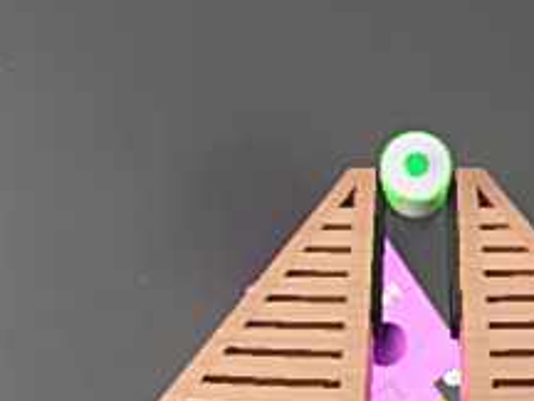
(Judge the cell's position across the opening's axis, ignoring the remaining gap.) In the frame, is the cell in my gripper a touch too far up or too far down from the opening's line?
up
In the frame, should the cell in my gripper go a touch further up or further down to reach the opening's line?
down
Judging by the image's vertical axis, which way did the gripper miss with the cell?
Up
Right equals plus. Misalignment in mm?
1.7 mm
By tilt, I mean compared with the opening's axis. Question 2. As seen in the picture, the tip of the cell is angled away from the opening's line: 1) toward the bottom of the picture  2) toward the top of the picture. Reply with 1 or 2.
1
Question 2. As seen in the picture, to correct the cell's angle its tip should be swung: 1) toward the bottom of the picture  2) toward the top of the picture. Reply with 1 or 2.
2
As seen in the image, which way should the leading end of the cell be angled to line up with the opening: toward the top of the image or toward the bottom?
top
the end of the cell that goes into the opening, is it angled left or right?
right
